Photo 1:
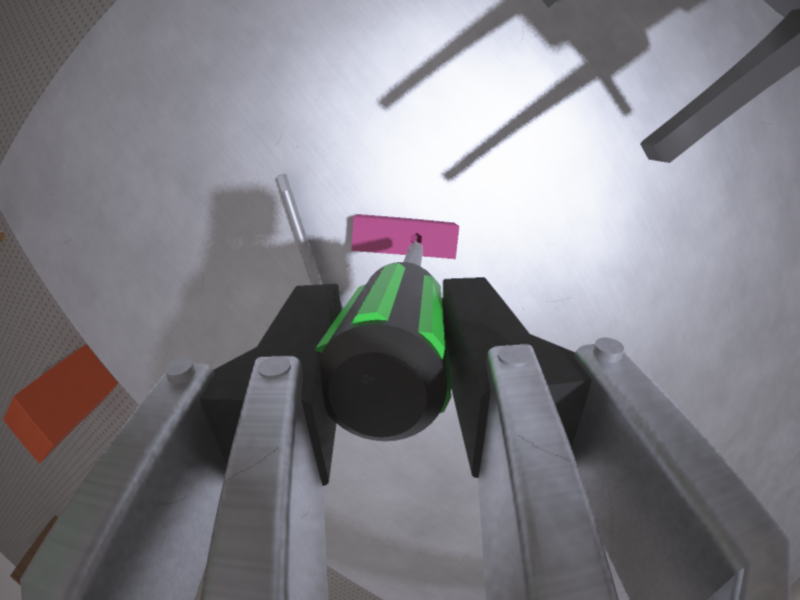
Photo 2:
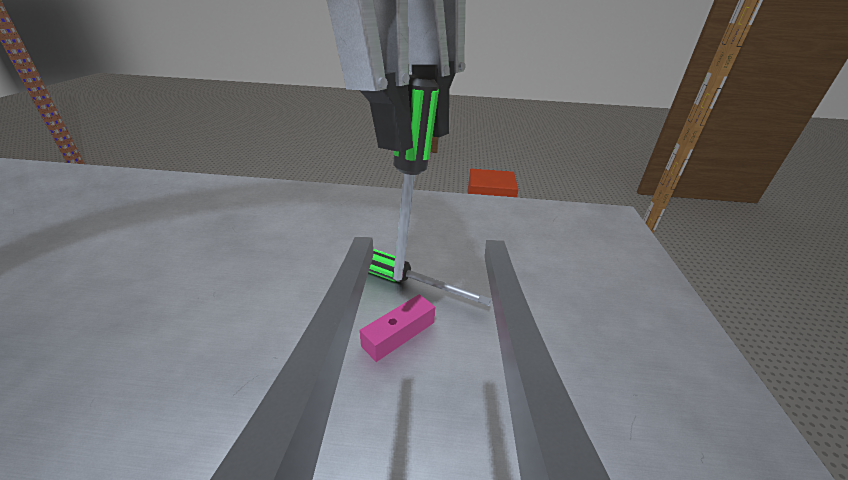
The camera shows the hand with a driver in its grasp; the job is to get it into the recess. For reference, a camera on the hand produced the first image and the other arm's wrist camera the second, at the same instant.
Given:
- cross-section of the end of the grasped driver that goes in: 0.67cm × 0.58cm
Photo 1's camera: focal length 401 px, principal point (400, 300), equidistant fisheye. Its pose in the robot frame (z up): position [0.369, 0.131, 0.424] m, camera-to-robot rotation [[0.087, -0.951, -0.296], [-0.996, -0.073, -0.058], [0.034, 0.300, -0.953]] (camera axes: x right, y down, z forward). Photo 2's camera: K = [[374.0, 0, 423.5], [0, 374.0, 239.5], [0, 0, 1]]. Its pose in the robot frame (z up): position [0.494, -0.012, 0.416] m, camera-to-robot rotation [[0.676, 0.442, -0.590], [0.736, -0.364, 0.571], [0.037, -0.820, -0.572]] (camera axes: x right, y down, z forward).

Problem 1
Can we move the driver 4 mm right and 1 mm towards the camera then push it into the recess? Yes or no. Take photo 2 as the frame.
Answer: No. That move goes the wrong way. Tilt the driver's rear end 5° left and 4° towards the camera, pivoting on its tip. Twist it 7° clockwise, as seen from its rear end. Move the driver 4 mm left and 1 mm towards the camera. Then guide it straight in.
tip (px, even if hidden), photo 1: (416, 248)
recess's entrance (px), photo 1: (416, 239)
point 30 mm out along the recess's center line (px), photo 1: (420, 248)
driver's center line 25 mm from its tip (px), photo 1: (413, 258)
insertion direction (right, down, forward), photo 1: [-0.03, -0.30, 0.95]
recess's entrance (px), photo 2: (392, 321)
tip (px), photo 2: (397, 278)
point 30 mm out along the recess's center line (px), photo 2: (392, 292)
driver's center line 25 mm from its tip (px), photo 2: (401, 248)
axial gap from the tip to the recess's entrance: 43 mm
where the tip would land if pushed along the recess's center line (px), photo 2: (397, 320)
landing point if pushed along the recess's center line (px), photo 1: (410, 235)
